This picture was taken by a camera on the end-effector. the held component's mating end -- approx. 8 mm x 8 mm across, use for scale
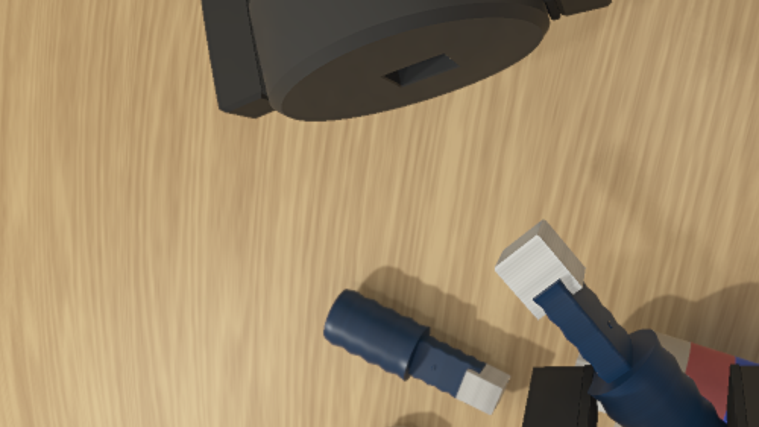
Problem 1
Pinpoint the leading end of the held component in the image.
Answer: (519, 242)
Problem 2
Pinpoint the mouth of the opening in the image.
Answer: (421, 71)
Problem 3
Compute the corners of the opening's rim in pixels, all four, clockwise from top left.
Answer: (382, 76), (443, 54), (458, 66), (402, 86)
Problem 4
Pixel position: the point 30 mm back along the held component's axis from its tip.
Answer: (646, 391)
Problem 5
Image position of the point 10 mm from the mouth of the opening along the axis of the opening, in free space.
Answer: (438, 135)
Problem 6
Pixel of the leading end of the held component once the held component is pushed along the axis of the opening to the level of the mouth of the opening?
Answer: (466, 55)
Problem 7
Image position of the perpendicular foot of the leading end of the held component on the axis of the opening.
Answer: (473, 256)
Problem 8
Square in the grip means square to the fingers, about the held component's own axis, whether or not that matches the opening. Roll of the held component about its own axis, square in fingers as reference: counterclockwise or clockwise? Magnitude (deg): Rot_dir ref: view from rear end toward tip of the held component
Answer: clockwise, 2.7 degrees
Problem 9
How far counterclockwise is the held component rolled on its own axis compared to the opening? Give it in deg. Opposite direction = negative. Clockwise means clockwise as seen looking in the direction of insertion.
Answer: +6.7
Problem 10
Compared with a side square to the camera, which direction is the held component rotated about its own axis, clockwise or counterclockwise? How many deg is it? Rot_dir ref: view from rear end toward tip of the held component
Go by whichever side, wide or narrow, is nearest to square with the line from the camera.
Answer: counterclockwise, 17.6 degrees
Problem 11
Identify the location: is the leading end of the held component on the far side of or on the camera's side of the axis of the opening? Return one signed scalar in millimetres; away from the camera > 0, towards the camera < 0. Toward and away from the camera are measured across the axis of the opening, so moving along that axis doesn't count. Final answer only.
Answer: -2
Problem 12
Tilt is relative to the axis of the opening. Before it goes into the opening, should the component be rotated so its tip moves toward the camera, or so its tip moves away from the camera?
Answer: It should be rotated so its tip moves away from the camera.
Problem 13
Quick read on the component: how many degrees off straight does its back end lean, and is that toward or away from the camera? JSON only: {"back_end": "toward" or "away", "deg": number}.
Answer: {"back_end": "away", "deg": 9.2}
